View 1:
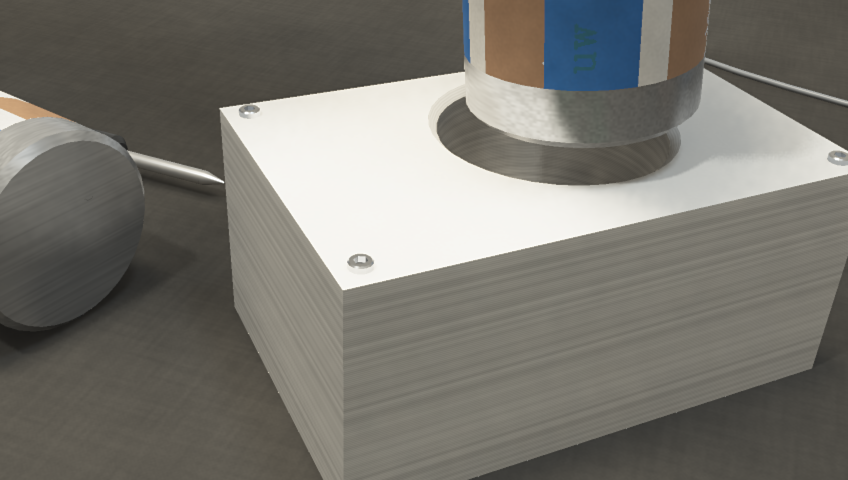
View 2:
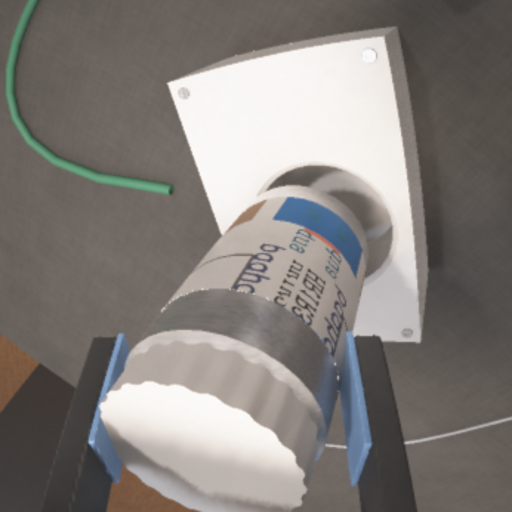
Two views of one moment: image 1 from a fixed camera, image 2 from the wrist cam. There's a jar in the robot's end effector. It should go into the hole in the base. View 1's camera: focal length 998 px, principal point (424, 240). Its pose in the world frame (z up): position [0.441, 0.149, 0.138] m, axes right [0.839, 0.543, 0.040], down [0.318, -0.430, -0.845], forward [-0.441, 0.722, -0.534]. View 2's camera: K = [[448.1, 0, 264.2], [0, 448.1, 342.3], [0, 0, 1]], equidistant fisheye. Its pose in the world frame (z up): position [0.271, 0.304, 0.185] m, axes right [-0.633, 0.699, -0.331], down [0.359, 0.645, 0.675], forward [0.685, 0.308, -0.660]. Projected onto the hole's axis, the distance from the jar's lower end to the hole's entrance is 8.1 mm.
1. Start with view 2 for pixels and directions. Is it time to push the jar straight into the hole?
Not yet. Swing the jar's rear end 5.4 degrees to the far side, pivoting on its leading end. Shift the jar 4.6 mm right and 5.5 mm to the near side. Then slide it straight in.
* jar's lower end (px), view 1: (580, 102)
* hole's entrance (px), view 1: (553, 124)
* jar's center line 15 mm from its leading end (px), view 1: (582, 37)
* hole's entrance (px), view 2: (322, 231)
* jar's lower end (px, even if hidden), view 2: (301, 247)
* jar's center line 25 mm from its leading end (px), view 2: (284, 281)
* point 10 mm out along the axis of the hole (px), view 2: (316, 244)
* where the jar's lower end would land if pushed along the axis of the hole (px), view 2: (306, 236)
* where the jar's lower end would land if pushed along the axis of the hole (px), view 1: (576, 135)
